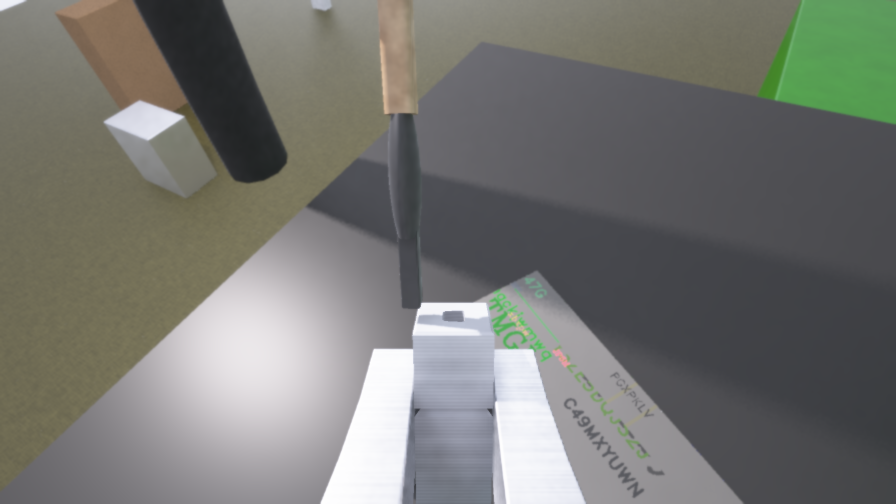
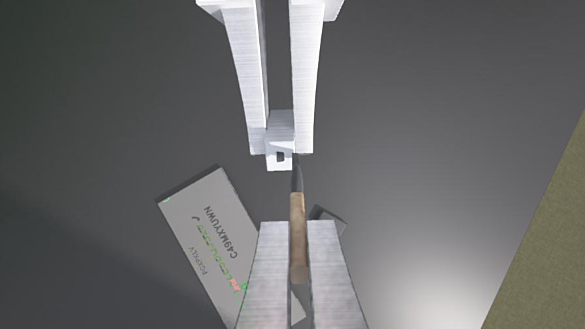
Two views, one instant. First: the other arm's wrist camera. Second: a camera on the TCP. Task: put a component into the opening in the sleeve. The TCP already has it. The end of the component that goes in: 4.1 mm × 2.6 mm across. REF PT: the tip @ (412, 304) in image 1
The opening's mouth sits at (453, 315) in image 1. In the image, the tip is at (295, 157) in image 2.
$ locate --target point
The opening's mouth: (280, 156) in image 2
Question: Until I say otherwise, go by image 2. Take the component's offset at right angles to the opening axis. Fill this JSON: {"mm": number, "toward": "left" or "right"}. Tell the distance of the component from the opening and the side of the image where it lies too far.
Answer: {"mm": 6, "toward": "right"}
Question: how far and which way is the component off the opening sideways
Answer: 6 mm right
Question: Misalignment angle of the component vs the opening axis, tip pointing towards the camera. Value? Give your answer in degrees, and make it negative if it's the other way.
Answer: -1
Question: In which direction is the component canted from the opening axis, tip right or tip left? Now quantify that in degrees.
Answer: 2° left
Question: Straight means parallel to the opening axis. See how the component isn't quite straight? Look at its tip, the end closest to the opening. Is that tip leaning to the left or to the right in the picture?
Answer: Left
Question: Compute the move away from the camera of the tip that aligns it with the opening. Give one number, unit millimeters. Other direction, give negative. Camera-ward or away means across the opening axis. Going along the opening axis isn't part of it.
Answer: 2
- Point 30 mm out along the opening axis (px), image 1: (453, 91)
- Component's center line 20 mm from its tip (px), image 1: (404, 156)
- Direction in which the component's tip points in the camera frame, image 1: [0.03, 0.97, 0.24]
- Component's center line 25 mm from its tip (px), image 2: (297, 200)
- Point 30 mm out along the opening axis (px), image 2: (273, 211)
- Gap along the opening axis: 2 mm
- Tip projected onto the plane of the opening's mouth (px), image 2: (295, 154)
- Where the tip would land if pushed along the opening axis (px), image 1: (412, 318)
